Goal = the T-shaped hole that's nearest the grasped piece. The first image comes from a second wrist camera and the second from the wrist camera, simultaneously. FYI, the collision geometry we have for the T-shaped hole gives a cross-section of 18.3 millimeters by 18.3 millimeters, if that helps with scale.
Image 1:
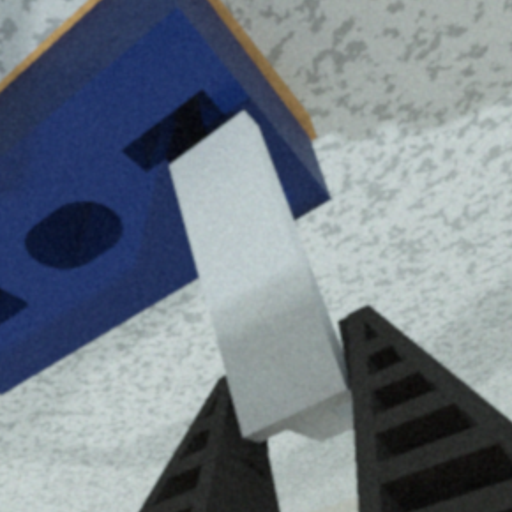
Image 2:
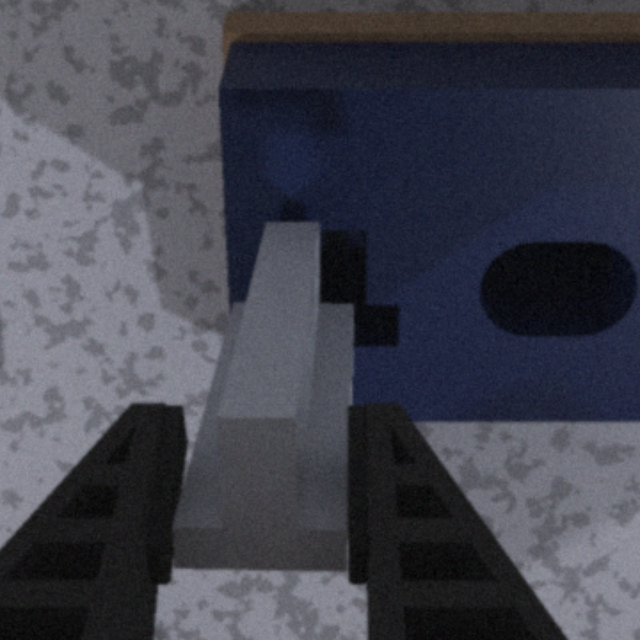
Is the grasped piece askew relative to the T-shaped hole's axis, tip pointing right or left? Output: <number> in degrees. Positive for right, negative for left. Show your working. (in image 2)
Tip at (293, 279)
50 mm back along its center line: (260, 485)
If it were straight, that would be at (274, 535)
The difference has a component of 15.8 px left
At about 10.78 px/mm, that's 15.8 / 10.78 = 1.5 mm
Its tail end leans asin(1.5 / 50) = 2° that way, so its tip points right
So: 2

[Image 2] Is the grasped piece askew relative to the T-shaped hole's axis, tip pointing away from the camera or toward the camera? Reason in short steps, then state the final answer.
If it were straight, the grasped piece would be seen about 29° from end-on
It's seen about 23° from end-on
Its tail end leans 29 - 23 = 6° toward the camera, so its tip points away from the camera
So: away

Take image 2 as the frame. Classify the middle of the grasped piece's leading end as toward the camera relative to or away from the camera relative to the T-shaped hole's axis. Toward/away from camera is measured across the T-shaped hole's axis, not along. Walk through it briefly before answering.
Image 2: tip at (293, 279), T-shaped hole at (333, 290)
Image 1: tip at (230, 163), T-shaped hole at (192, 153)
Let g be the gap along the axis, d the offset away from image 2's camera, and s the offset to the right in image 2
s ≈ -5.4 mm
In image 2 it looks -1.4 mm out along the axis: 0.49 g + 0.87 d + 0.03 s = -1.4
In image 1 it looks 2.9 mm out along the axis: 0.64 g - 0.69 d + 0.35 s = 2.9
Solving: g = 3.7 mm, d = -3.5 mm
So: toward

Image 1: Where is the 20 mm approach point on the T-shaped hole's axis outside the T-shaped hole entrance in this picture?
(208, 233)

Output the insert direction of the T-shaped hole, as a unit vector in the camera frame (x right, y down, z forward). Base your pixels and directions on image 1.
[-0.16, -0.84, 0.52]

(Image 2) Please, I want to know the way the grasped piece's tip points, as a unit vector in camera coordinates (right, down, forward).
[0.02, -0.35, 0.93]

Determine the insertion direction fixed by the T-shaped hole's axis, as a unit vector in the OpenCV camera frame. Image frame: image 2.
[0.00, -0.46, 0.89]

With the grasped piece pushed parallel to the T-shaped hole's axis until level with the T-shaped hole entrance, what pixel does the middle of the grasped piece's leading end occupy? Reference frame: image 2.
(294, 266)

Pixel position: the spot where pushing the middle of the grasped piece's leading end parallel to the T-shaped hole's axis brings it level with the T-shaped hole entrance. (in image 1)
(227, 149)

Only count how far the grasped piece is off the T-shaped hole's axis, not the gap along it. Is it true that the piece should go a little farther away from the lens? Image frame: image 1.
No

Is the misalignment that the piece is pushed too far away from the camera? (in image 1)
Yes
